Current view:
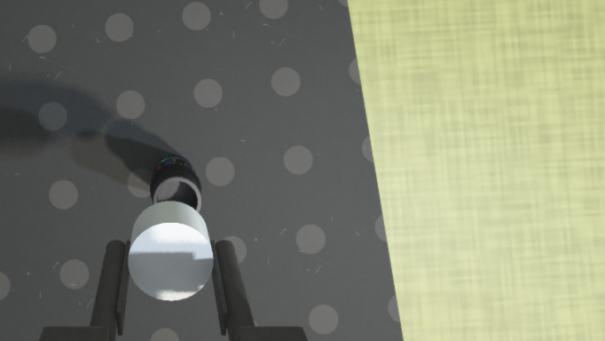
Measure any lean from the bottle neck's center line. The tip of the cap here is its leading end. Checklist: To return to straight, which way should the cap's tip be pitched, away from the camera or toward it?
The tip should be pitched 11.1° away from the camera.

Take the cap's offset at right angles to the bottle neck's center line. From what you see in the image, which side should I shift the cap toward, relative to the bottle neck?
The right

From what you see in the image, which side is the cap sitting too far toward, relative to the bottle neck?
The left

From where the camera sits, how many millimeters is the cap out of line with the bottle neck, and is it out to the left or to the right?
5.0 mm, to the left

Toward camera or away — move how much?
2.4 mm toward the camera.

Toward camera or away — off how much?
2.4 mm away from the camera.

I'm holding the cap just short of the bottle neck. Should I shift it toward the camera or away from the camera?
I should shift it toward the camera.
